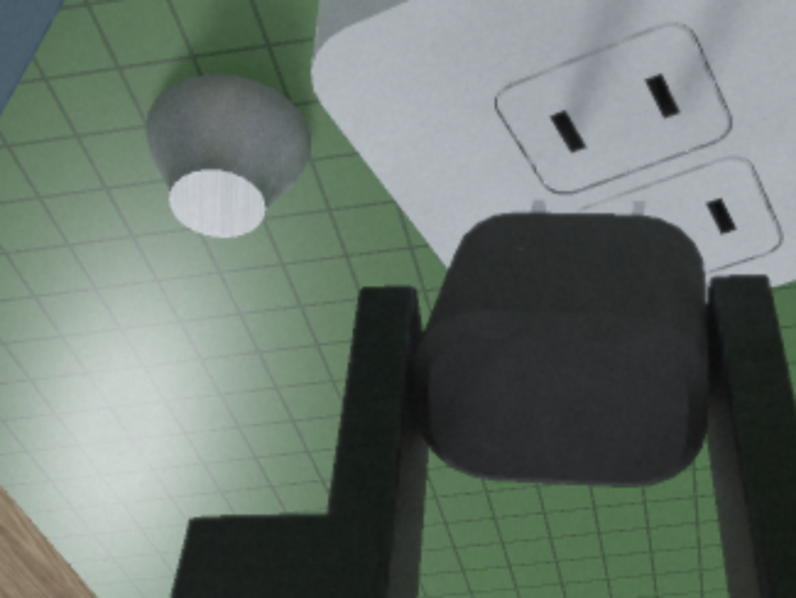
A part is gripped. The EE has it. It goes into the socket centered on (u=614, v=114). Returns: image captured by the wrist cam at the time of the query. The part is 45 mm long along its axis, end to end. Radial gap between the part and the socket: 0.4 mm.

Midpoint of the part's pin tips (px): (589, 221)
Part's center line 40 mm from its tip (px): (561, 384)
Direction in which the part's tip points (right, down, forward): [0.14, -0.45, 0.88]
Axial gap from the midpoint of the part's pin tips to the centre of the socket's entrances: 6.9 mm
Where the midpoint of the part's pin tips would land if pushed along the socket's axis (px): (585, 184)
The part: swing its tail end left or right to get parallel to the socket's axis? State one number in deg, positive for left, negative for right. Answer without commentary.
-6
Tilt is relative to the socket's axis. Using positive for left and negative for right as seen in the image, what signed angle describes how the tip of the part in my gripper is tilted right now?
-6°
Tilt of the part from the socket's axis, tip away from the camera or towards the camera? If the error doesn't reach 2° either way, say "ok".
Away
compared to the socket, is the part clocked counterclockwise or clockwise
clockwise
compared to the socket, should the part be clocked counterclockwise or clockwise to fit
counterclockwise
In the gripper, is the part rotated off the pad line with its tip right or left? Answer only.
Right
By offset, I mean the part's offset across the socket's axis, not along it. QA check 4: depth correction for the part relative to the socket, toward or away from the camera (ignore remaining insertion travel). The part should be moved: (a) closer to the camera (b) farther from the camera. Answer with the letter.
a
